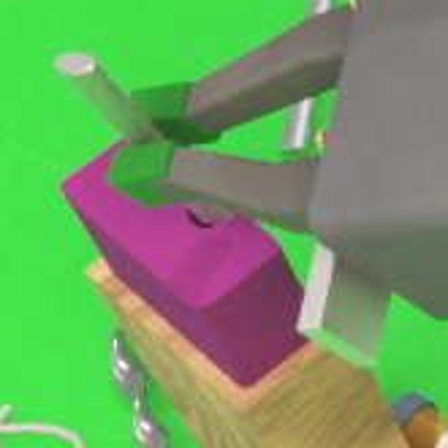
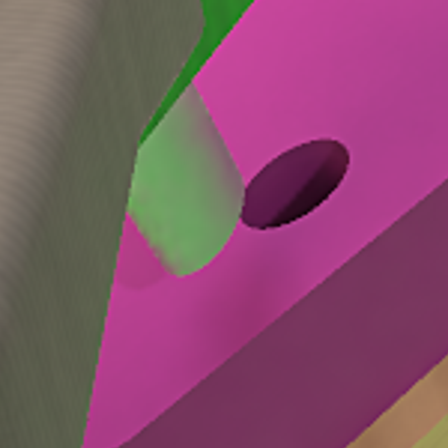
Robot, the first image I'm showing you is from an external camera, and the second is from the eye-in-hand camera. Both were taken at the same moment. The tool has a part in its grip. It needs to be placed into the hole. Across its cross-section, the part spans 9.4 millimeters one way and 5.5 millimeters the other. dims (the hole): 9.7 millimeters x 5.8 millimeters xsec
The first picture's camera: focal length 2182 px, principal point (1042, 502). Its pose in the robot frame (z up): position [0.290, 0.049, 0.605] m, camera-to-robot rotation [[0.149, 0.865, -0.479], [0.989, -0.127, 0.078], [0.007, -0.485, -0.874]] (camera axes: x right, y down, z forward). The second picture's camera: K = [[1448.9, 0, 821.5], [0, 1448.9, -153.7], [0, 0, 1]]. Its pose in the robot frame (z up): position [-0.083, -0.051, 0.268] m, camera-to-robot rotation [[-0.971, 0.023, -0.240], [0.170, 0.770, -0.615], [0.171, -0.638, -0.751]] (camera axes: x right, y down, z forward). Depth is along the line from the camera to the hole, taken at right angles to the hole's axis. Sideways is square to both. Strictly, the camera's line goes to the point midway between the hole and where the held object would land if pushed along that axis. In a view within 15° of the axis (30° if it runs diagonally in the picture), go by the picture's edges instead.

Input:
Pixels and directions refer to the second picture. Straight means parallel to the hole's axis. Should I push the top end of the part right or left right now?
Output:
Right
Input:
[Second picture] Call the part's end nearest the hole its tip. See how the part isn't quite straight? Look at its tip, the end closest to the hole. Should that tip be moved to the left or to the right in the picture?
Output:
Left
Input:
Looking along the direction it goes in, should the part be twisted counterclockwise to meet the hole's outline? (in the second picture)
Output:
No.
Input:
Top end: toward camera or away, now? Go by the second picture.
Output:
away
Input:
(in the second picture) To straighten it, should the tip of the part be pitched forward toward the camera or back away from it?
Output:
The tip should be pitched back away from the camera.
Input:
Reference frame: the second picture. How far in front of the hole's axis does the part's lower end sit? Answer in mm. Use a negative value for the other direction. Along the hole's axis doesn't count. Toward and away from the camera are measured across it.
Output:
4.1
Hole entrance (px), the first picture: (201, 216)
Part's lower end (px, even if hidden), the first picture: (216, 215)
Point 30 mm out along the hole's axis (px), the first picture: (160, 141)
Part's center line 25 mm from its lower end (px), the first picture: (171, 167)
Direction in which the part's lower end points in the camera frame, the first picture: [0.07, 0.33, 0.94]
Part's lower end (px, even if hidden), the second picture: (203, 221)
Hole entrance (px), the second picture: (294, 183)
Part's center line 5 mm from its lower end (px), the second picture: (182, 184)
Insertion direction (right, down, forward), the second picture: [-0.17, 0.64, 0.75]
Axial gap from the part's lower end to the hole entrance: 6.5 mm
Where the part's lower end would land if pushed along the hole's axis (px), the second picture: (216, 258)
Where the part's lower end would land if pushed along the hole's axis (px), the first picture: (224, 230)
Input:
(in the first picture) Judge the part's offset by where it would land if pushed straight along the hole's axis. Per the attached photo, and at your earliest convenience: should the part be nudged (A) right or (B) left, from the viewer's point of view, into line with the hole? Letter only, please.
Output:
B
